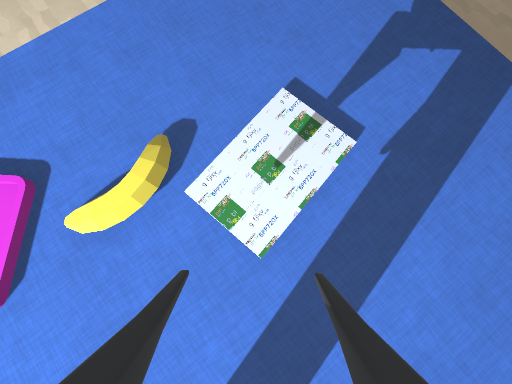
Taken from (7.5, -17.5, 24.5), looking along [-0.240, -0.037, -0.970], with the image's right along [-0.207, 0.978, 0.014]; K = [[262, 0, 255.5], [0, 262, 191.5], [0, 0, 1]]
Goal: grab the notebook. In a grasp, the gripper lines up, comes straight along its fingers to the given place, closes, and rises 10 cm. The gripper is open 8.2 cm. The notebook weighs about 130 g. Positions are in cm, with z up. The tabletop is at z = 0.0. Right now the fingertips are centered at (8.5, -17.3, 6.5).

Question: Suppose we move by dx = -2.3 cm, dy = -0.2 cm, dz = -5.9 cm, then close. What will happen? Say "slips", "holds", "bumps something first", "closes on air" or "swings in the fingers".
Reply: slips

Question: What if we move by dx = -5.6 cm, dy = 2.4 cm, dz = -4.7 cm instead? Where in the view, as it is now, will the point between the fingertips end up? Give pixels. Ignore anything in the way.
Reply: (292, 211)

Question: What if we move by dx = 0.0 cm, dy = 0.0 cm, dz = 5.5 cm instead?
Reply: (251, 281)

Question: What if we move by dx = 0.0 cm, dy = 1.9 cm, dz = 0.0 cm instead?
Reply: (280, 280)

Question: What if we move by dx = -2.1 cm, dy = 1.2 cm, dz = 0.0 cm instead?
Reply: (275, 245)

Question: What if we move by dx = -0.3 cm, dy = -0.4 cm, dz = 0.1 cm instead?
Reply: (247, 267)

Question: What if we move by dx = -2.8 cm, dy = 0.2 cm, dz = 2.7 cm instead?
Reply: (265, 227)

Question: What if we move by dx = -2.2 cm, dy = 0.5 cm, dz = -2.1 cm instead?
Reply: (264, 243)

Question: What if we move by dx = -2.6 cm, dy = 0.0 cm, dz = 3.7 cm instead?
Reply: (261, 229)
